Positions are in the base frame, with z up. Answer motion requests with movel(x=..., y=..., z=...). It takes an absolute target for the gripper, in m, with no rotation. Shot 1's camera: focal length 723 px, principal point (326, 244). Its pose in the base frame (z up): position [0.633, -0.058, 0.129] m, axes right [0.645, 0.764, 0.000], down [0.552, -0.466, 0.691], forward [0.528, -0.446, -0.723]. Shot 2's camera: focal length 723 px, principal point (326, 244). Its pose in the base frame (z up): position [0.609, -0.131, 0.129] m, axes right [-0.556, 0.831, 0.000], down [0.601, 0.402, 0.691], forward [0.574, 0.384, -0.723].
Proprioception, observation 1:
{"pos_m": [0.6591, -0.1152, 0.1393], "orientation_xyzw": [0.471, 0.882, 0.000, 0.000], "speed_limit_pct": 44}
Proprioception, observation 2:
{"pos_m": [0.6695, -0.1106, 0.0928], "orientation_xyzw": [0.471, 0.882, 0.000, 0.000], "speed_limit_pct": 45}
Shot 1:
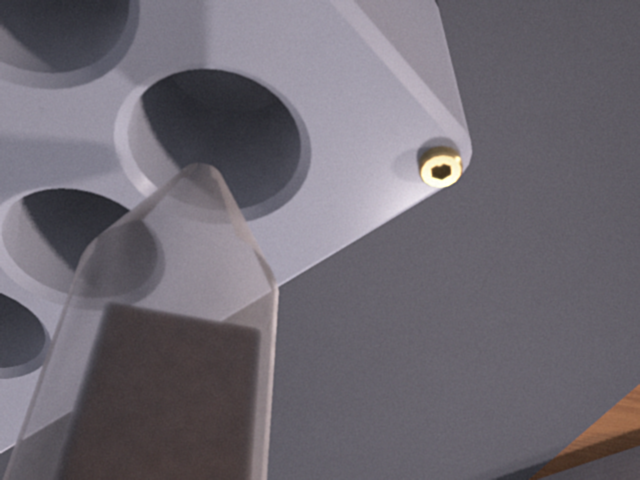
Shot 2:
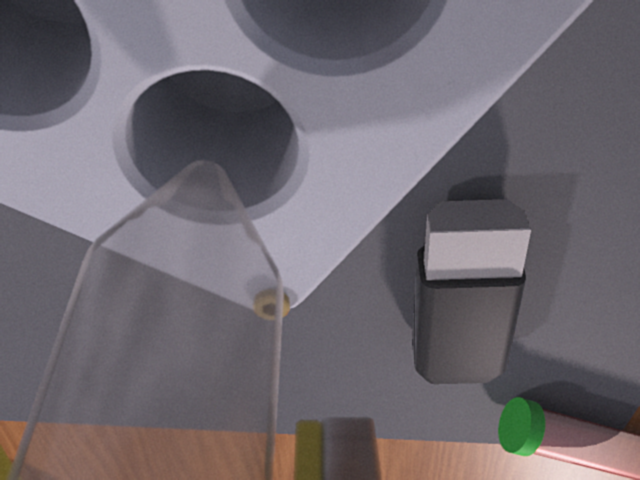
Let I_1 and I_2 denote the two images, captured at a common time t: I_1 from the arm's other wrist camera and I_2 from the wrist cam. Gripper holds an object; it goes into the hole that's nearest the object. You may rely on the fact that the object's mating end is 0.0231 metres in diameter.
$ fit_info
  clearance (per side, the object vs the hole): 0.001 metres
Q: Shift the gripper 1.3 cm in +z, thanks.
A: movel(x=0.6695, y=-0.1106, z=0.1058)

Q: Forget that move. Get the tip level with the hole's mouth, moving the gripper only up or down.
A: movel(x=0.6695, y=-0.1106, z=0.0859)

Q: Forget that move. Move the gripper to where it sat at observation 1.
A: movel(x=0.6591, y=-0.1152, z=0.1393)
